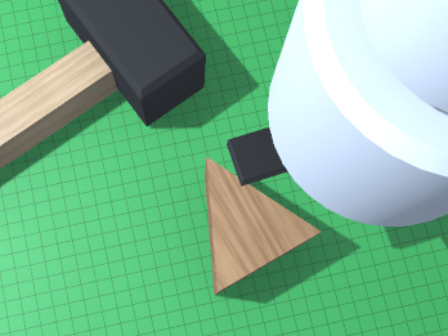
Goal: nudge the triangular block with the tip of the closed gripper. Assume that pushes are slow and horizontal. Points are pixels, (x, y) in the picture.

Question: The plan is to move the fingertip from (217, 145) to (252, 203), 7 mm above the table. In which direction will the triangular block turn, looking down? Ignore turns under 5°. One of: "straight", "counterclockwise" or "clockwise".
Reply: straight
